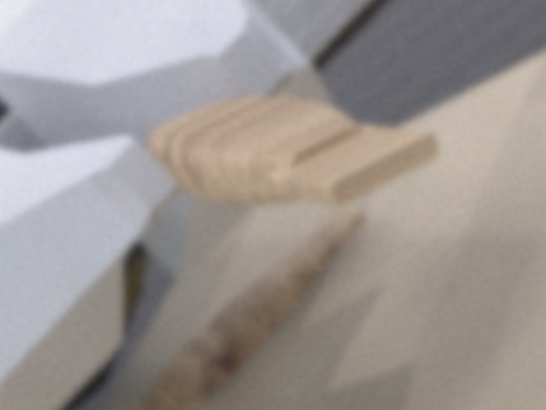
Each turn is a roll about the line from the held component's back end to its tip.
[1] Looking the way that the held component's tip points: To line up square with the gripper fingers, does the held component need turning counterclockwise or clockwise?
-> clockwise

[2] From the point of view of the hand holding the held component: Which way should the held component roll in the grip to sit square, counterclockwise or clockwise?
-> clockwise

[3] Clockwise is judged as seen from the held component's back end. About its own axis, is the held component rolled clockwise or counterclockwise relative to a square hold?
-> counterclockwise

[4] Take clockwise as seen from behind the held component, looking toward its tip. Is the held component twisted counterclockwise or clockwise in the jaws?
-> counterclockwise
